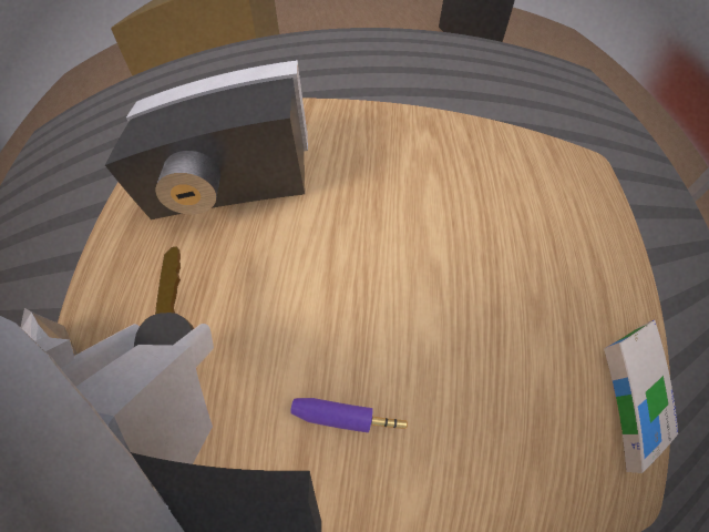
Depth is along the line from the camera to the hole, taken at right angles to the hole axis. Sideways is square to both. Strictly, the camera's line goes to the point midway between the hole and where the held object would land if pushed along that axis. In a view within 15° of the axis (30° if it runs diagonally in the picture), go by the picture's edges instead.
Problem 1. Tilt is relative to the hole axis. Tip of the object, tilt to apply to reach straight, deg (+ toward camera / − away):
3.1°
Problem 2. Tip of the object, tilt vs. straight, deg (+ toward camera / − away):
-3.1°
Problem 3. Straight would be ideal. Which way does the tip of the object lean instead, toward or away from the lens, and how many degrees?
Away from the lens, 3.1°
